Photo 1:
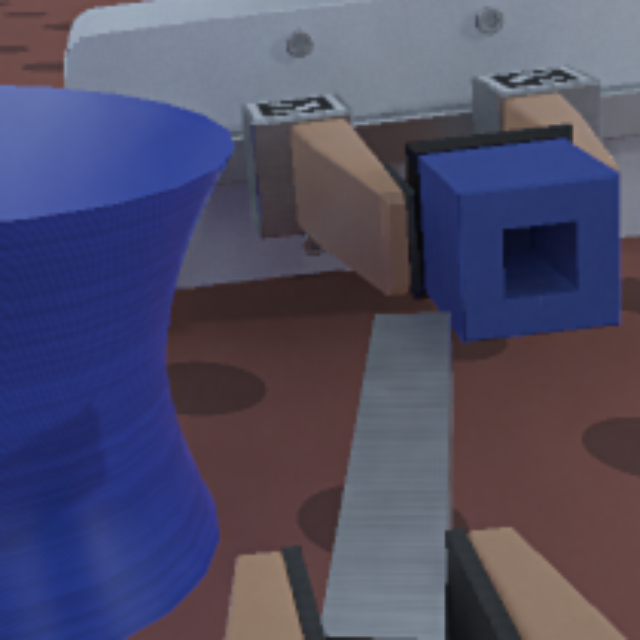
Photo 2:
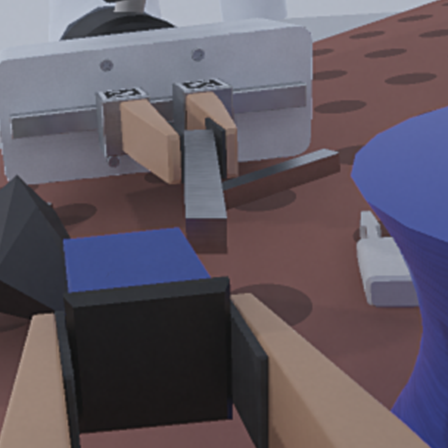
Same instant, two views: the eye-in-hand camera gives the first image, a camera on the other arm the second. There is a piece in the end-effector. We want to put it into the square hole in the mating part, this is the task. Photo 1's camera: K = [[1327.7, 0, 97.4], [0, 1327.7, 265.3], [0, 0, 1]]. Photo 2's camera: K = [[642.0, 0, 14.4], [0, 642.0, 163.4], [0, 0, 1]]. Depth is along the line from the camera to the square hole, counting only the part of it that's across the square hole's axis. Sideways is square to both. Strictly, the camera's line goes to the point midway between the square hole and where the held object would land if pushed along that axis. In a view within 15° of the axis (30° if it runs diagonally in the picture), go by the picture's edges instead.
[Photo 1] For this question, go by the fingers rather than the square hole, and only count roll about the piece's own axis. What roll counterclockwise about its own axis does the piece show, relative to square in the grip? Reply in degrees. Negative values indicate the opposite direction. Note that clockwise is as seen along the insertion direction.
0
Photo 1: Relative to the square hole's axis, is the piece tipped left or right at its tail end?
left
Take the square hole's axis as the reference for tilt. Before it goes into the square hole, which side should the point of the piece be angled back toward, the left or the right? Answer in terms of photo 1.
It should be angled back toward the left.
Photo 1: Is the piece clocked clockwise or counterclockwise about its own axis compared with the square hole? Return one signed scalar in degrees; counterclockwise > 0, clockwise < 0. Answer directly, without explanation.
0
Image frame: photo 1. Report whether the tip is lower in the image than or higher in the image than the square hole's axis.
lower
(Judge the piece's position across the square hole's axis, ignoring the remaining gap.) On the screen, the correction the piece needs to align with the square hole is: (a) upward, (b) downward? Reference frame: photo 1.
(a) upward
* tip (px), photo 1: x=414, y=347
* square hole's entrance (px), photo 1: x=540, y=260
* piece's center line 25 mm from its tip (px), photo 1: x=406, y=442
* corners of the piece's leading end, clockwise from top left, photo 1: x=374, y=314, x=450, y=312, x=453, y=381, x=379, y=382
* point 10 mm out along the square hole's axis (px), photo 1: x=567, y=285
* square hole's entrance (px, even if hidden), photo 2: x=124, y=284
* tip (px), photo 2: x=206, y=236
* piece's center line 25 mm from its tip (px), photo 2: x=202, y=191
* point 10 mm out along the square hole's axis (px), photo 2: x=115, y=259
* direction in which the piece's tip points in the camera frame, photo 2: [-0.24, 0.33, -0.91]
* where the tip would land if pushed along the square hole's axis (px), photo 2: x=238, y=280
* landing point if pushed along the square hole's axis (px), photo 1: x=379, y=291
